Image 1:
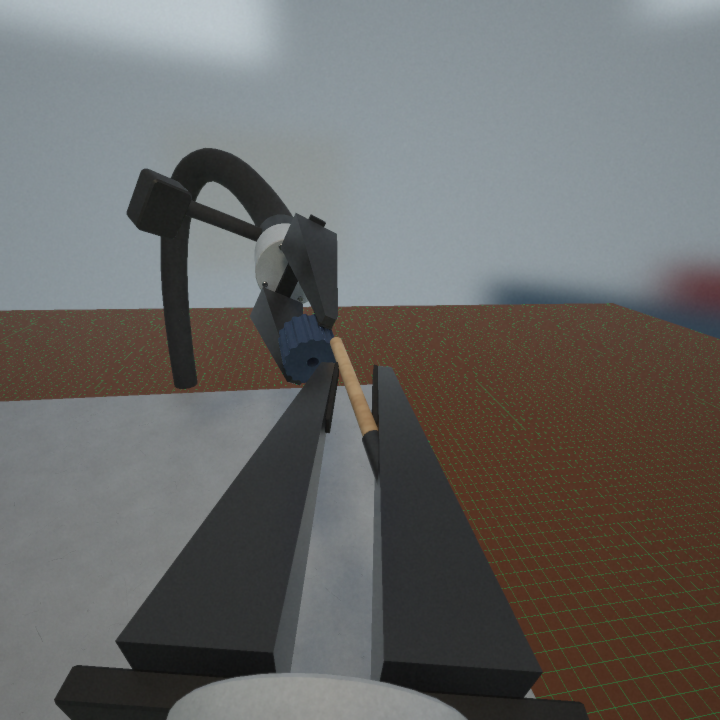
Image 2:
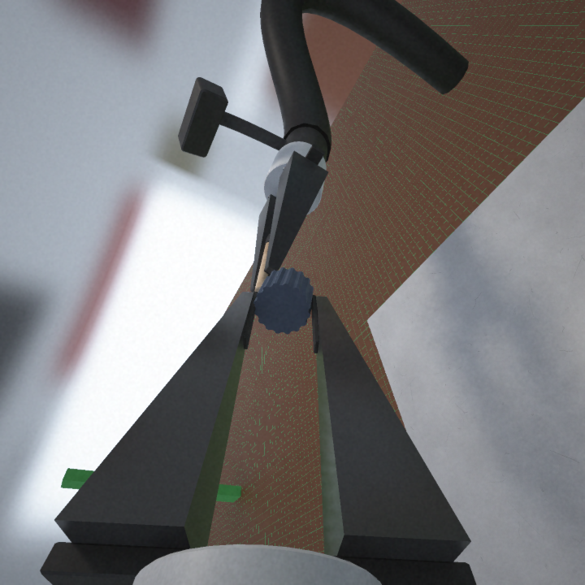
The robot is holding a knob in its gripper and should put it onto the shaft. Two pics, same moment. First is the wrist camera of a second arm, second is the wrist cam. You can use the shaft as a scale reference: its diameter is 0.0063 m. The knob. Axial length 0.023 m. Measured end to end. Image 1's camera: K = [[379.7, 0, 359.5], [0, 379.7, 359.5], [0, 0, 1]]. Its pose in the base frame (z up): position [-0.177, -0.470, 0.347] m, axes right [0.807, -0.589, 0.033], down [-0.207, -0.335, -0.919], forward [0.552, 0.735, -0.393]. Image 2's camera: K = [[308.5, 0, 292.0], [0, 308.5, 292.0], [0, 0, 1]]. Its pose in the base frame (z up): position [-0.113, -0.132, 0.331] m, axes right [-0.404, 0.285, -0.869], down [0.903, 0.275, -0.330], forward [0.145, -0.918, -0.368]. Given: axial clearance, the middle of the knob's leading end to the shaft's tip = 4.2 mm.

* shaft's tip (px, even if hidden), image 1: (335, 341)
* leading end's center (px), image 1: (312, 362)
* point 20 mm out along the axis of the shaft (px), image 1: (329, 324)
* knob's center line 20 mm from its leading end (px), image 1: (306, 339)
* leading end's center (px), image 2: (288, 291)
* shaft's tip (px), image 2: (259, 291)
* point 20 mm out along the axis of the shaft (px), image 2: (255, 310)
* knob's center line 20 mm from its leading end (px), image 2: (282, 306)
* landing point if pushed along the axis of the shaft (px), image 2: (288, 287)
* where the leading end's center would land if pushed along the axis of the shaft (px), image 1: (313, 366)
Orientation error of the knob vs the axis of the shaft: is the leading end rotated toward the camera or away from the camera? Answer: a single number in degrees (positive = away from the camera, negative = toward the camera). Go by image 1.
9
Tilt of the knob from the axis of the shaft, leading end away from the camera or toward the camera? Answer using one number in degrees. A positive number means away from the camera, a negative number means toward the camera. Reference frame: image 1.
9
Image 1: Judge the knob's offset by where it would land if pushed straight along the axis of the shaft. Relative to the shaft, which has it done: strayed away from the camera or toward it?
away
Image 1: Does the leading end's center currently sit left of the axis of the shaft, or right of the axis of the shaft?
left
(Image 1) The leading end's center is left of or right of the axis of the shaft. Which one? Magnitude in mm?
left, 15 mm
